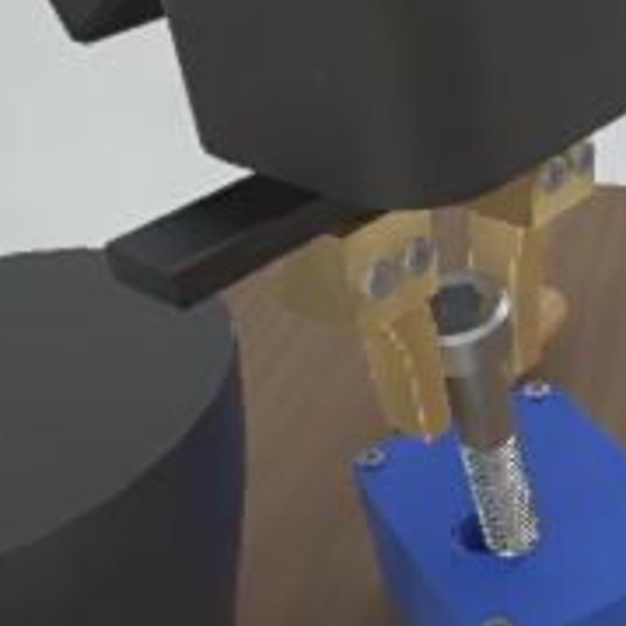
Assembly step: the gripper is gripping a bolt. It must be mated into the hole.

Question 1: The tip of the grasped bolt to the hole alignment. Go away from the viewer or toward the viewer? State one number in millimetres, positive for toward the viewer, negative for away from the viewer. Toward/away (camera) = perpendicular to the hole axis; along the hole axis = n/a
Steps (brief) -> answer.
Tip at [512, 536], hole at [485, 529]
Gap along the axis ≈ 1.0 mm
Pushed straight in, it lands at [513, 539]
Its miss has a component of 14.5 px toward the viewer
Scale that way ≈ 3.16 px/mm
Offset = 14.5 / 3.16 = 4.6 mm
Final answer: -4.6
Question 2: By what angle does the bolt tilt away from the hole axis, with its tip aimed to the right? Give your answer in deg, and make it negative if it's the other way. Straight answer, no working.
+4
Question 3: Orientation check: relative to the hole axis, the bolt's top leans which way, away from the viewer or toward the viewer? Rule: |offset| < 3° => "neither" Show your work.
Tip at [512, 536]
50 mm back along its center line: [471, 371]
If it were straight, that would be at [485, 343]
The difference has a component of 23.1 px toward the viewer
At about 3.09 px/mm, that's 23.1 / 3.09 = 7.5 mm
Its top leans asin(7.5 / 50) = 9° that way, so its tip points away from the viewer
Final answer: Toward
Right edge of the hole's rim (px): [515, 524]
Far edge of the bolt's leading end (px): [509, 515]
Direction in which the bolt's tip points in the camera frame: [0.15, 0.63, 0.76]
